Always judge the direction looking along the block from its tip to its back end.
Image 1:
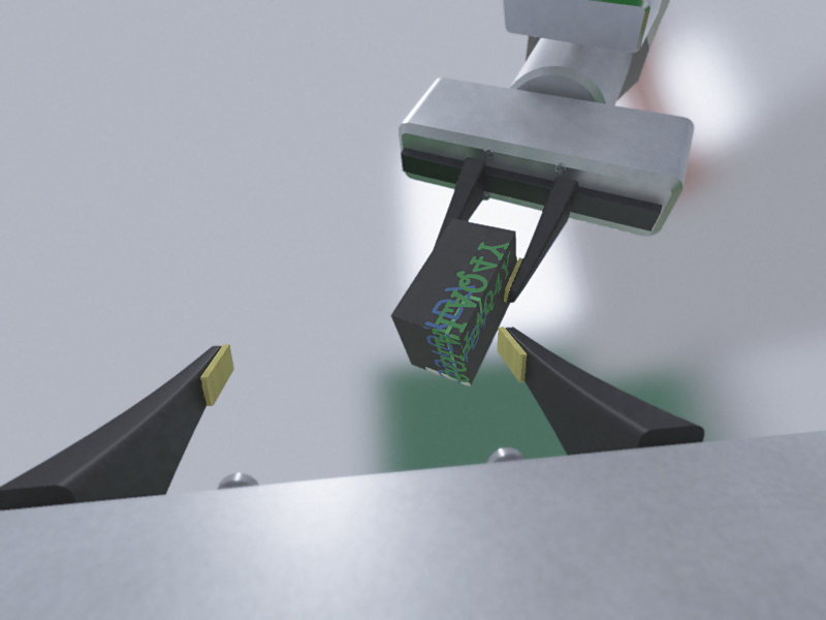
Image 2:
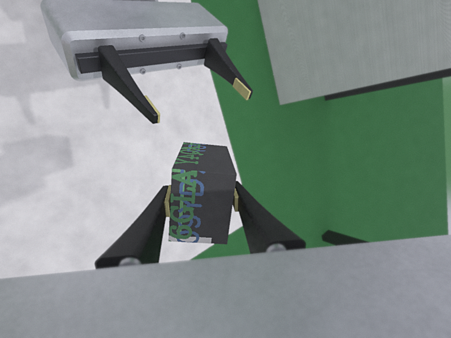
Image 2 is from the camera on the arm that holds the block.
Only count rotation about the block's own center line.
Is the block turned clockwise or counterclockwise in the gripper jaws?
Counterclockwise
